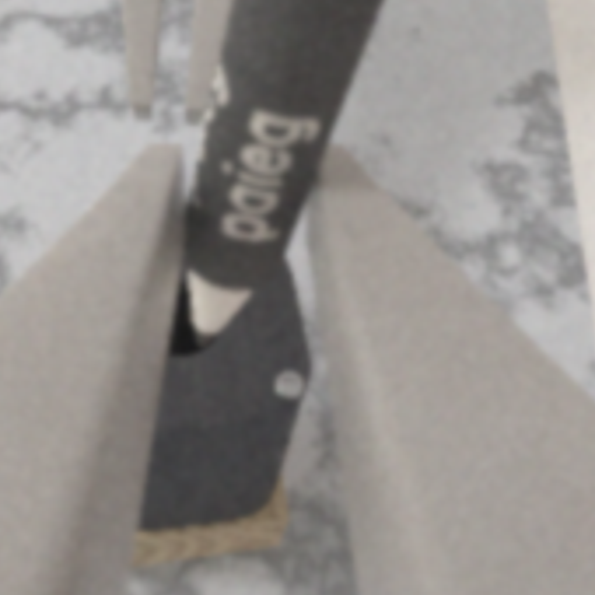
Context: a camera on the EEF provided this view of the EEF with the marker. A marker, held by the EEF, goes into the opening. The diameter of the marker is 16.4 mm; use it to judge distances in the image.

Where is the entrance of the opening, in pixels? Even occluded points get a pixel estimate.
[180, 318]

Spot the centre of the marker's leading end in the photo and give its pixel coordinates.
[202, 341]

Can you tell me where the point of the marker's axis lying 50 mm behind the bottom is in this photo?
[254, 171]

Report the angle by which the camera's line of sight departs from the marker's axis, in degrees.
28°

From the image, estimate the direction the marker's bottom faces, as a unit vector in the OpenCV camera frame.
[-0.19, 0.66, 0.73]

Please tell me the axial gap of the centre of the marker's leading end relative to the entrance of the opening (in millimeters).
26.5 mm

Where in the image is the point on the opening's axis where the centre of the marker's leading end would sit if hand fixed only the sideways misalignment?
[183, 253]

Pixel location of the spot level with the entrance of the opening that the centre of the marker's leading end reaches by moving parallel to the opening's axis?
[197, 400]

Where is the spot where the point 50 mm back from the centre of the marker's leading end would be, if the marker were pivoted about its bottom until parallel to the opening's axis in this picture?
[216, 180]

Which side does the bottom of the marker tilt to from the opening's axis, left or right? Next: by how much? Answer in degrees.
left, 6°

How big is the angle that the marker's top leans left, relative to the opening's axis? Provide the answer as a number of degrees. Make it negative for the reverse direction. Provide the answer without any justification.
-6

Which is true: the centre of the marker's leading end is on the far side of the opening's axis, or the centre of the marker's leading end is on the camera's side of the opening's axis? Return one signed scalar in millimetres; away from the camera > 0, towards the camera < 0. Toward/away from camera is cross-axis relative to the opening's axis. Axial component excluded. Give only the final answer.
-17.6

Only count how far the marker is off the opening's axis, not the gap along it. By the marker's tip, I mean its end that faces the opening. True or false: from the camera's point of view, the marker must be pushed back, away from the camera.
True

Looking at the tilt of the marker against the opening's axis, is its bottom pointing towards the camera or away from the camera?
towards

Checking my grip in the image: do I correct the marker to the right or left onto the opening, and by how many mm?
Left, 4.6 mm

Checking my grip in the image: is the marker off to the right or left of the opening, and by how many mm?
Right, 4.6 mm
